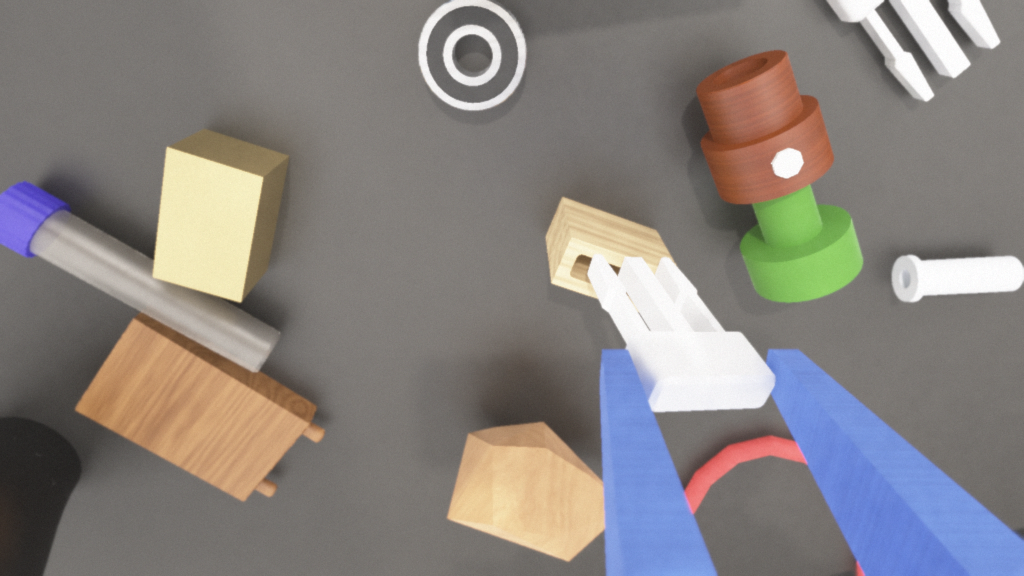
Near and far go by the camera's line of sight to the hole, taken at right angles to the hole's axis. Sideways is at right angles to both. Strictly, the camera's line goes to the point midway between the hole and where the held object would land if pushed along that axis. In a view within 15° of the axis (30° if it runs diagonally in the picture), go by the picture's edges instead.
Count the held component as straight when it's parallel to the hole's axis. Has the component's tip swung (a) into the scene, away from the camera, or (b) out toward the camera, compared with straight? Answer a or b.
b
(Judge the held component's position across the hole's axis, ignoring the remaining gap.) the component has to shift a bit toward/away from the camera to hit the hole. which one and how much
away, 4 mm
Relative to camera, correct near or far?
Far
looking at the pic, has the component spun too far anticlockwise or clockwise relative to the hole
anticlockwise
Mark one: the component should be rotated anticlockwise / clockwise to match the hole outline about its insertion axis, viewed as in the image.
clockwise
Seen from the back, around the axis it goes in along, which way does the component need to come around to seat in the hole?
Clockwise
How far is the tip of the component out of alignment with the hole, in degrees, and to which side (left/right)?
8 degrees, left
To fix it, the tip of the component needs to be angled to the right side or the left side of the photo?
It needs to be angled to the right side.
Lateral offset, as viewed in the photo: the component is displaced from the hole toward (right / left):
Right
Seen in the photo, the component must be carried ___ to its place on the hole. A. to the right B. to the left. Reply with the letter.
B
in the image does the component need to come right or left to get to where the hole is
left
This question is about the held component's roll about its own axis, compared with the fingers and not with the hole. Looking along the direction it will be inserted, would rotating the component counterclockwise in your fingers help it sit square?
Yes
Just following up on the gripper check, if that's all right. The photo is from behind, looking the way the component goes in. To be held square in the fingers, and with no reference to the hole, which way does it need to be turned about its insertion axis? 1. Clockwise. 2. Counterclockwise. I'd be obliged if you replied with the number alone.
2
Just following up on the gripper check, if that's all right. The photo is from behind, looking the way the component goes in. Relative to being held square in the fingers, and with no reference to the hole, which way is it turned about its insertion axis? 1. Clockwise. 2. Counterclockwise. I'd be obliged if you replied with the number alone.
1
